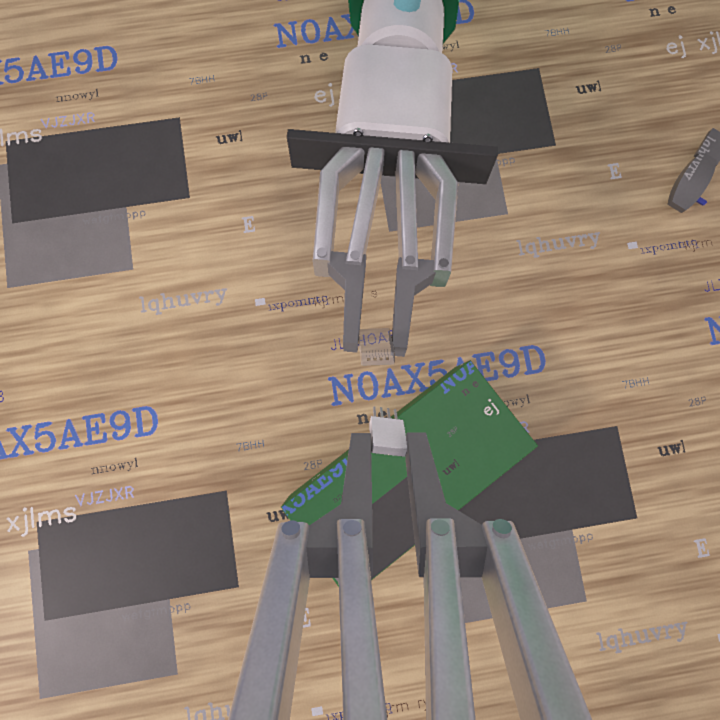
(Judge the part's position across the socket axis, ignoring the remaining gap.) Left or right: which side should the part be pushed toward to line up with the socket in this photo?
right
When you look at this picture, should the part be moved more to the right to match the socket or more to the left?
right
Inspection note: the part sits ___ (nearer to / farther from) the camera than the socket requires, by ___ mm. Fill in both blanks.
Farther from, 4.8 mm
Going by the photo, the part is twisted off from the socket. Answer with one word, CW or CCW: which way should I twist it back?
CCW
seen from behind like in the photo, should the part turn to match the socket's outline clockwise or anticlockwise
anticlockwise
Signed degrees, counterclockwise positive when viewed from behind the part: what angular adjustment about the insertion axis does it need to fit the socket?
+11
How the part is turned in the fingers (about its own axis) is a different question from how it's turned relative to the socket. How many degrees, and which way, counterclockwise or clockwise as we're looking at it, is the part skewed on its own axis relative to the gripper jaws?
11 degrees clockwise
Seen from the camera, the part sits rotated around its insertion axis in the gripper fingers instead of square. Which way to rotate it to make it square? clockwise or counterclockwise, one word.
counterclockwise
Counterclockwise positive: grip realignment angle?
+11°
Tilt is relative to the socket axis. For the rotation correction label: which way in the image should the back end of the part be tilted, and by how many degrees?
Right, 2°
